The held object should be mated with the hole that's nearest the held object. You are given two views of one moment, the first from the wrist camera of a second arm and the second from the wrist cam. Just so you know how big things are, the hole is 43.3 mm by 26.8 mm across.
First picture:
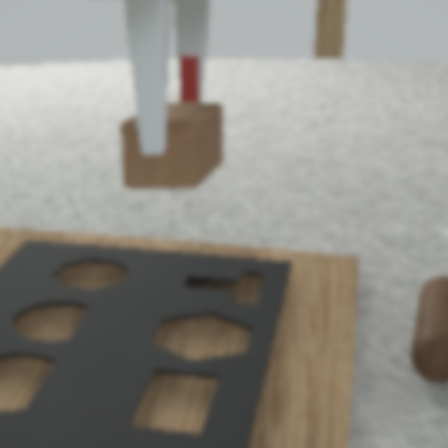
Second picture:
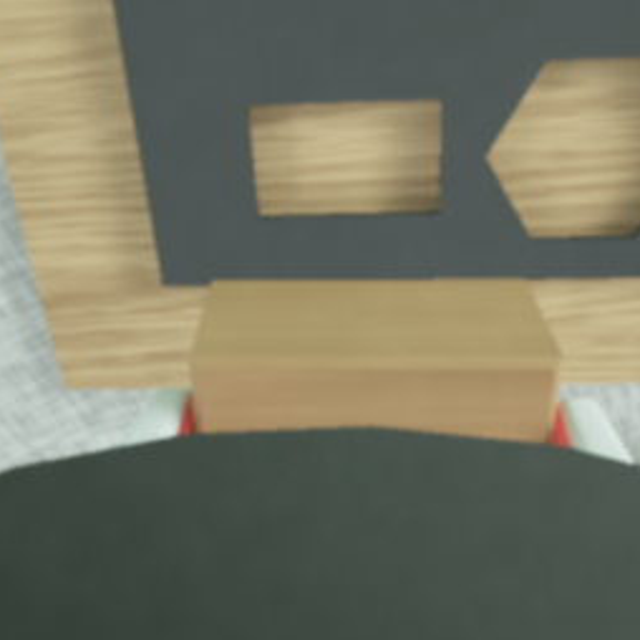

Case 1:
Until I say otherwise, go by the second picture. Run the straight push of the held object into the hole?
Not yet. Swing the held object's tail end 3 degrees left and 4 degrees away from the camera, pivoting on its leading end. Turn it 3 degrees counterclockwise, as seen from its tail end. Shift the held object 6.4 mm left and 2.3 mm away from the camera. Then push it straight in.
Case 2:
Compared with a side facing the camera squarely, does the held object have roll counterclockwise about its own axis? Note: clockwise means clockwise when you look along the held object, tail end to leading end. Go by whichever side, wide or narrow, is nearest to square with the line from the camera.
No
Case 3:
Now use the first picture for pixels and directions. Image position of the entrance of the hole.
(176, 398)
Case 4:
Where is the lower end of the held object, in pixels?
(176, 175)
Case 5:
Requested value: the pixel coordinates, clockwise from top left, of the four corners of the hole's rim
(155, 368), (219, 375), (199, 433), (128, 424)
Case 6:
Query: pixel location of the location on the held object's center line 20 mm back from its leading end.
(174, 119)
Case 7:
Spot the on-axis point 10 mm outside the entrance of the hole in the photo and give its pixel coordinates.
(176, 376)
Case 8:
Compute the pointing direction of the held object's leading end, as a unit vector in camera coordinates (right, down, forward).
[0.02, 0.90, 0.44]
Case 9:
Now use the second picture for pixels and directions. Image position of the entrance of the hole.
(346, 161)
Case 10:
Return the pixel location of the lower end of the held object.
(366, 360)
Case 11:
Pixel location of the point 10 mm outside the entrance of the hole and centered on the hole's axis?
(344, 177)
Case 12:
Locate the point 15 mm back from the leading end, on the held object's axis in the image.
(371, 417)
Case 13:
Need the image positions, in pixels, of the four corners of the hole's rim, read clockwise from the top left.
(246, 106), (441, 99), (439, 214), (258, 218)
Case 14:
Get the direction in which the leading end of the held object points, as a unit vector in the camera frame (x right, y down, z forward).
[-0.01, -0.49, 0.87]
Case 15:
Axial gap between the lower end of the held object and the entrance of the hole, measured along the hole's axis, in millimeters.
87.4 mm
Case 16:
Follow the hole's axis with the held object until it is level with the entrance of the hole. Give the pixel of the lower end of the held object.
(374, 154)
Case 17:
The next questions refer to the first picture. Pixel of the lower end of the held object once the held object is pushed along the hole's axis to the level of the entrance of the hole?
(175, 389)
